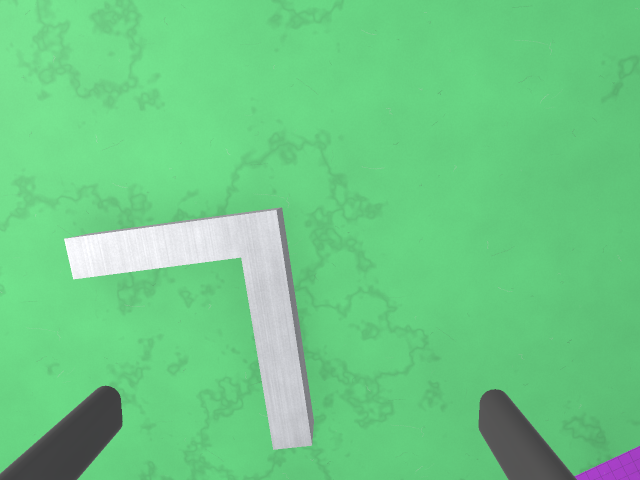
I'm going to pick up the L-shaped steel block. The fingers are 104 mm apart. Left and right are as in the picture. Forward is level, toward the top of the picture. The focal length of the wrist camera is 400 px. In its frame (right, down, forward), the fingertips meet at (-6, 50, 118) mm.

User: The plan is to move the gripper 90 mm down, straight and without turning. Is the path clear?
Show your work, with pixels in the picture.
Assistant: Path of the gripper's tip: (298, 408) to (312, 311)
Height above the table: 107 mm to 17 mm
Nothing is in the way.
Answer: Yes.
